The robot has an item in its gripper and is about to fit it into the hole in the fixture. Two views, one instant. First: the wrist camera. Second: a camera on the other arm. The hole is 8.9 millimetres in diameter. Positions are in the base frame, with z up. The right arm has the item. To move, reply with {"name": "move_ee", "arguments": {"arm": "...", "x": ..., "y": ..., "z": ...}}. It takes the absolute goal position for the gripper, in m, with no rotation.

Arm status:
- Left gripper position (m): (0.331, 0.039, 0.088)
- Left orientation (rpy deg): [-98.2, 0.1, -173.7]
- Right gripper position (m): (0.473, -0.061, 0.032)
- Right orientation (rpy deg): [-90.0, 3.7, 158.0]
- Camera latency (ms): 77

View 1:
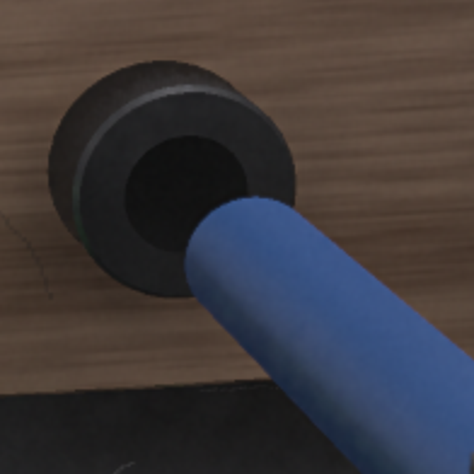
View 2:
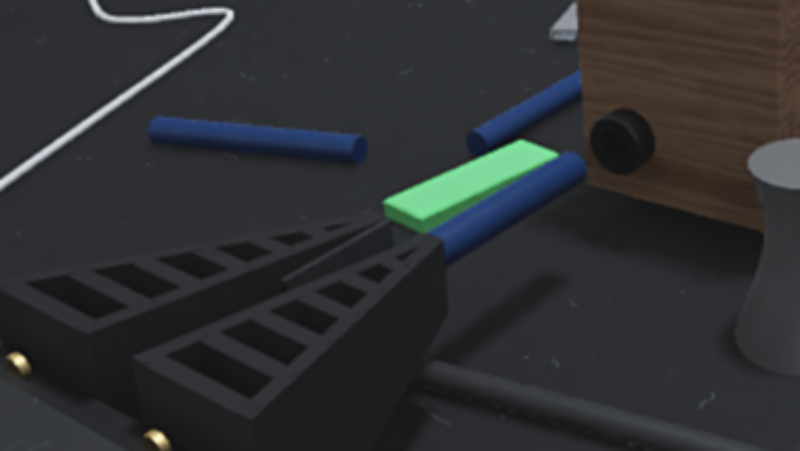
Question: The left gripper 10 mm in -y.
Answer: {"name": "move_ee", "arguments": {"arm": "left", "x": 0.331, "y": 0.029, "z": 0.088}}
